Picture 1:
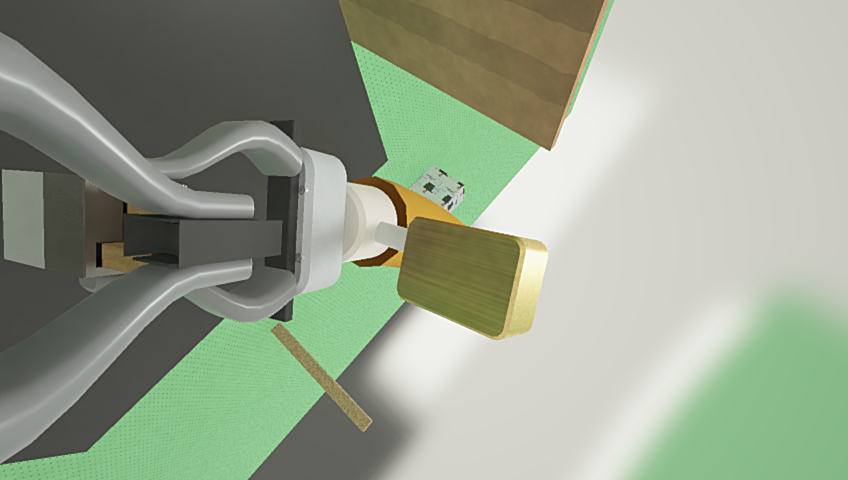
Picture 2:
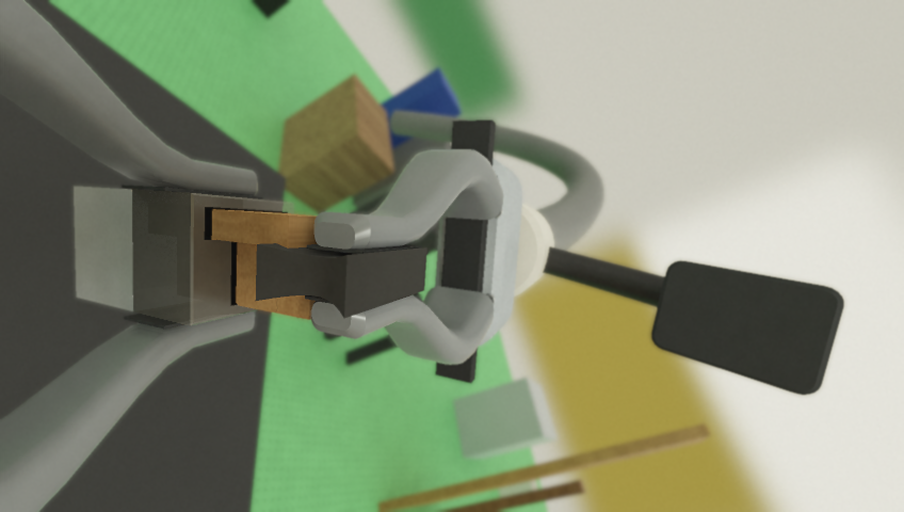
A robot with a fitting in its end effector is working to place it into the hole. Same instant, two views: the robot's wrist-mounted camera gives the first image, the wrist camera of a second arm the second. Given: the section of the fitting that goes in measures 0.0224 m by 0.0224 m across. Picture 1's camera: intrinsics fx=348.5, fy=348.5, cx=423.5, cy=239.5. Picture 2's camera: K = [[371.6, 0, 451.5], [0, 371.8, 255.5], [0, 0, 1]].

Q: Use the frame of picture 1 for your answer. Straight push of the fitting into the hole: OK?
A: Yes. It's lined up and straight, so push it straight in.
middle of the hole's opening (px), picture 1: [141, 226]
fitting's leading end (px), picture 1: [143, 226]
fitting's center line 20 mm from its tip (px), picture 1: [188, 233]
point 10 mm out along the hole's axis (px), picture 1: [162, 229]
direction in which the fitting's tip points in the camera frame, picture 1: [-0.93, -0.11, 0.35]
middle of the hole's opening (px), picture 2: [250, 256]
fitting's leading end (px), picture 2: [253, 256]
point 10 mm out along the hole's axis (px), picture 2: [280, 260]
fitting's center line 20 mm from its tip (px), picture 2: [317, 265]
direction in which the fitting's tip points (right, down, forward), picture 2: [-0.93, -0.10, 0.36]
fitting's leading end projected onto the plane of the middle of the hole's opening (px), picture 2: [250, 256]
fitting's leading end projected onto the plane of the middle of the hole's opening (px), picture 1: [141, 226]
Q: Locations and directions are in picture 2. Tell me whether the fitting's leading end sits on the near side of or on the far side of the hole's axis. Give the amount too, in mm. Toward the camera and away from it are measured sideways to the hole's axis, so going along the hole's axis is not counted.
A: 0.0 mm
